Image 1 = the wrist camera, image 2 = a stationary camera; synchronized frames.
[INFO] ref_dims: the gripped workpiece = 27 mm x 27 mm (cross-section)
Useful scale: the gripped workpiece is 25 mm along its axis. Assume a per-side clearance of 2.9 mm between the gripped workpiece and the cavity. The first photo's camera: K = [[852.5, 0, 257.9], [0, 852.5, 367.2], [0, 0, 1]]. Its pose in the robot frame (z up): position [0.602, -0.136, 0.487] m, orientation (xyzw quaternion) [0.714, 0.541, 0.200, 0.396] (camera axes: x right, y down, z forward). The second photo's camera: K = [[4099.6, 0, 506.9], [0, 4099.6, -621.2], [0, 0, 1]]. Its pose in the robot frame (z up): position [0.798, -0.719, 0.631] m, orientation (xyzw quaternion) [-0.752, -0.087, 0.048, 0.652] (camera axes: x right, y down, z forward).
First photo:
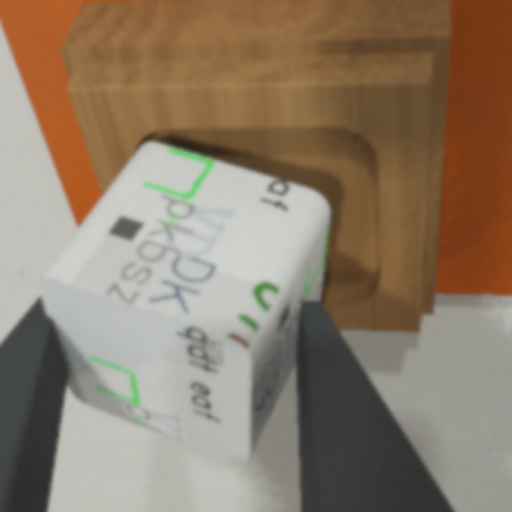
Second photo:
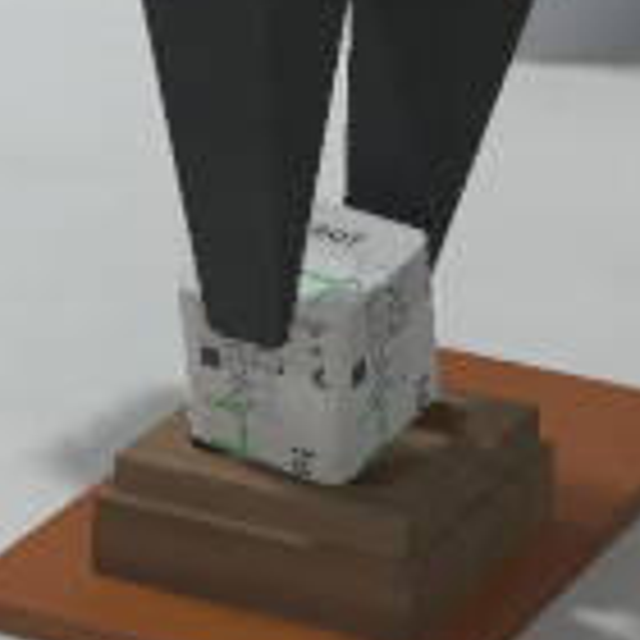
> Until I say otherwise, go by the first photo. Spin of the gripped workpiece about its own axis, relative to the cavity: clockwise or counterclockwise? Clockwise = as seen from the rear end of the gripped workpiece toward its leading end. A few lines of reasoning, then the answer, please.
Across its leading end, its midline runs from [146, 212] to [323, 269]
Matched to the cavity, that would run from [148, 222] to [323, 259]
So it's rolled about 9° clockwise
Final answer: Clockwise
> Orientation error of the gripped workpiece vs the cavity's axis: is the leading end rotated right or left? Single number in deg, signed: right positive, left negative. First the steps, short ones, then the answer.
Leading end at [232, 240]
20 mm back along its center line: [168, 345]
If it were straight, that would be at [207, 350]
The difference has a component of 39.1 px left
At about 7.97 px/mm, that's 39.1 / 7.97 = 4.9 mm
Its rear end leans asin(4.9 / 20) = 14° that way, so its leading end points right
Final answer: +14
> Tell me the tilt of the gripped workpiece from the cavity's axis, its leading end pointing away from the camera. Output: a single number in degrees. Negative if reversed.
-4
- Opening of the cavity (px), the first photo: [262, 225]
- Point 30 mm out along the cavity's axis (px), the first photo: [228, 394]
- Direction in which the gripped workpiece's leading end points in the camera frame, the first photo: [0.39, -0.75, 0.54]
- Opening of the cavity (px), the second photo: [331, 428]
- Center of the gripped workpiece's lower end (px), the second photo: [316, 409]
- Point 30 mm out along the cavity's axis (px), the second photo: [338, 226]
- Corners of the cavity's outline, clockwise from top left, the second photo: [174, 445], [281, 367], [483, 411], [385, 493]
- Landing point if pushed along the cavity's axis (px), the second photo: [315, 436]
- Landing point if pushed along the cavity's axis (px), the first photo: [237, 221]
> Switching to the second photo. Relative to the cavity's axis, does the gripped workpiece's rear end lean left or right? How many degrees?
Left, 6°
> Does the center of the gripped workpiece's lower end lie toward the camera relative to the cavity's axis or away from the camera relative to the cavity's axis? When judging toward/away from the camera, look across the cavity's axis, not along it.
Toward
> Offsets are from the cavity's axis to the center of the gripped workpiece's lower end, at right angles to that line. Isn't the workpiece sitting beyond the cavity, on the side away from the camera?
No
